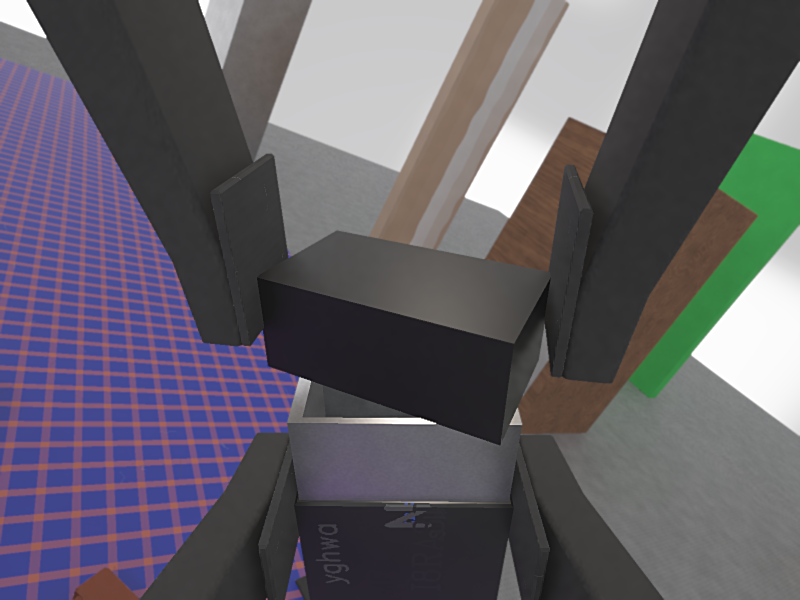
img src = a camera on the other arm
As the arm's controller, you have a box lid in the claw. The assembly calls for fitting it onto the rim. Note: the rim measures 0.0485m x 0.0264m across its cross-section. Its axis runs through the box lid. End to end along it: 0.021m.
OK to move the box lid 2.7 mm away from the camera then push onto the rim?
Not yet. Tilt the box lid's rear end 3° towards the camera, pivoting on its leading end. Roll it 26° counterclockwise, as seen from its rear end. Then make that move, and push it straight on.
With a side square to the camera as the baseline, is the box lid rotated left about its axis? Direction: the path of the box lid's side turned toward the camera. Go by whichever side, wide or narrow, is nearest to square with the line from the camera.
Yes
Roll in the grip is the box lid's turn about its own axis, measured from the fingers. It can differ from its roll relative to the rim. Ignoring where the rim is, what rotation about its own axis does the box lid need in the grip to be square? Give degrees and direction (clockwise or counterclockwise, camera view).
16° counterclockwise
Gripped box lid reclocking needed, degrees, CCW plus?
+16°
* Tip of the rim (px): (404, 381)
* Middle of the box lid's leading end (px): (405, 364)
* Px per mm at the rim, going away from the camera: 2.9
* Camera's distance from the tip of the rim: 11.8 cm
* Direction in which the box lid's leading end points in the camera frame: [-0.01, 0.88, 0.47]
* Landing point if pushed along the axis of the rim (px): (404, 389)
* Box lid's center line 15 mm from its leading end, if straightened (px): (405, 305)
